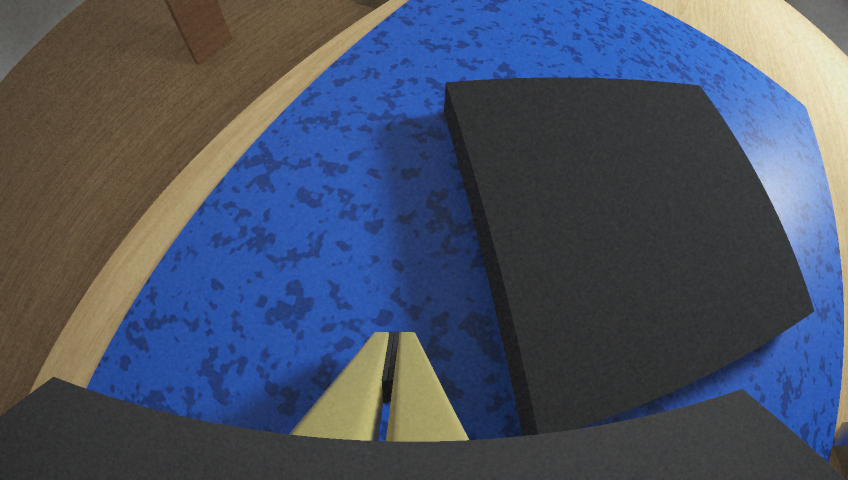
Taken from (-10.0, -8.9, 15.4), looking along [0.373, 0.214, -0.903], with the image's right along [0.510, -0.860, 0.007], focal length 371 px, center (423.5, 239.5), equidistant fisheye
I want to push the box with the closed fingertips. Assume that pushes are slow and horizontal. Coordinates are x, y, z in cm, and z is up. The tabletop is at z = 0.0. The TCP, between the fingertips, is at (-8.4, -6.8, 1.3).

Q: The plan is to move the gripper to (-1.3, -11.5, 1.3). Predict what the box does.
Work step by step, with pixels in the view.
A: The push goes from (394, 341) to (573, 252).
In the view, it goes mostly right.
The center of mass is at (654, 208).
The push's line passes through the center of mass.
Pushing right, through the center of mass, slides it with almost no turn.
Answer: It slides along with almost no turn.
